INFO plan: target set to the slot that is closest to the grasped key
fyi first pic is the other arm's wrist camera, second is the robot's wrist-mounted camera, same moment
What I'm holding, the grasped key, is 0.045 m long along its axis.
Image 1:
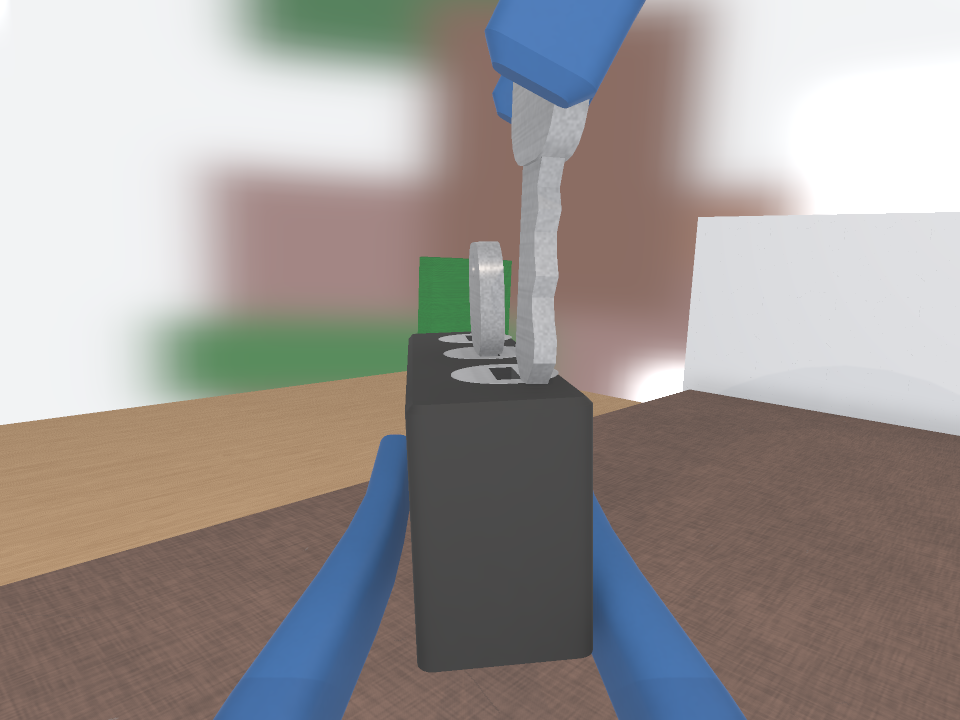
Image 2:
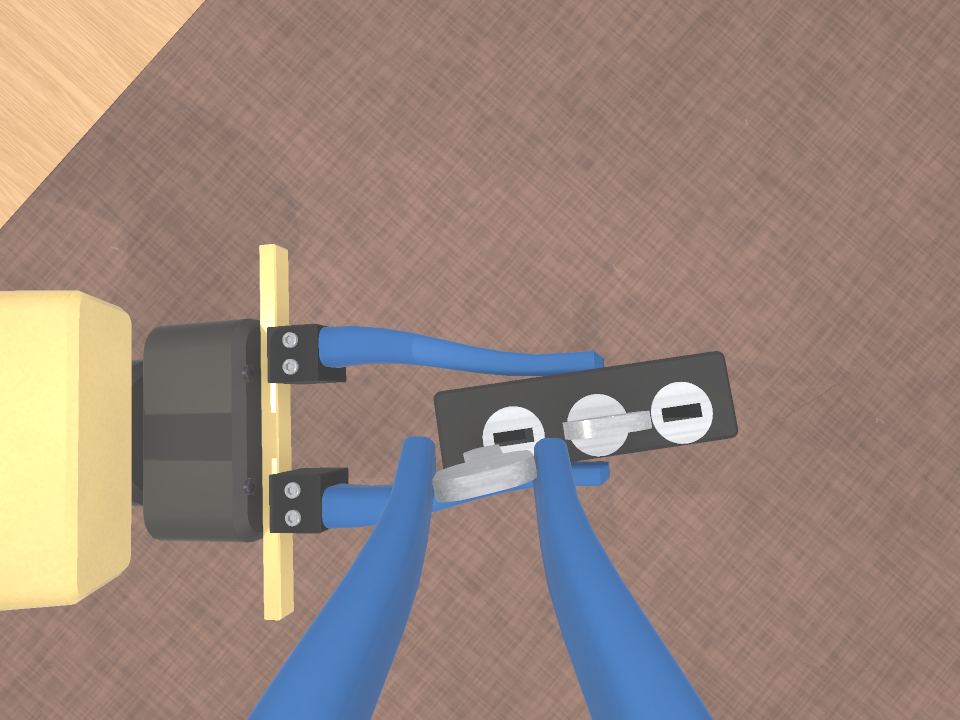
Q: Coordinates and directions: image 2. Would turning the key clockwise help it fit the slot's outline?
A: Yes.
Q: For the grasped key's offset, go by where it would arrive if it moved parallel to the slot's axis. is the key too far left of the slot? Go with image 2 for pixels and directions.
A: yes
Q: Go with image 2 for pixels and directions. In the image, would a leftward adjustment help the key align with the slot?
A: No
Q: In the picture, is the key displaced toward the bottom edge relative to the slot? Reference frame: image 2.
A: Yes
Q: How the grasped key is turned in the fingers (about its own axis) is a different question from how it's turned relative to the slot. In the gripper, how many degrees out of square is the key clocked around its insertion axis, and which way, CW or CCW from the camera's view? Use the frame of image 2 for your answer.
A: 14° CCW
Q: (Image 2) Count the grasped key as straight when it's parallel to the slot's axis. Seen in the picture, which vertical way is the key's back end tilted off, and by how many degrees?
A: Down, 3°
